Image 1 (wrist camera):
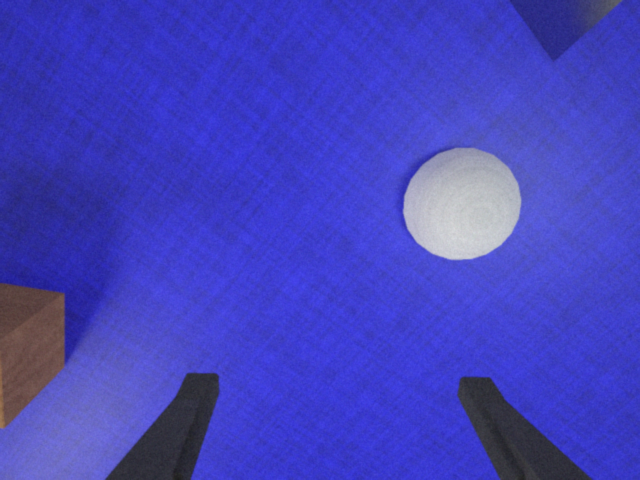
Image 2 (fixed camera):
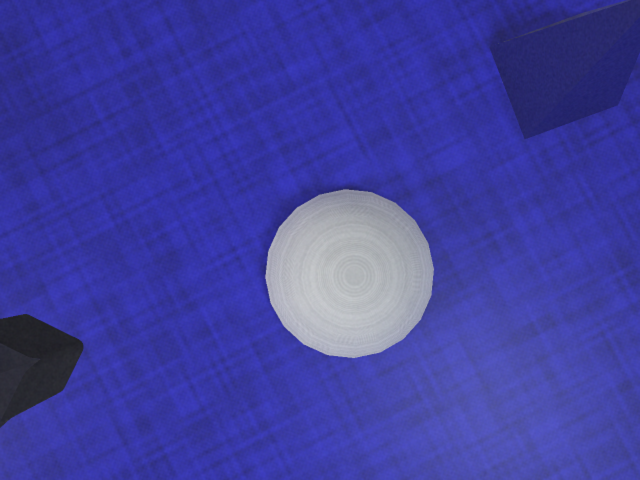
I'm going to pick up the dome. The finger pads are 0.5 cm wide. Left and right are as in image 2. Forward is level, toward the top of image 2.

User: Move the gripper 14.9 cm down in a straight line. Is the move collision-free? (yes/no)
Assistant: no
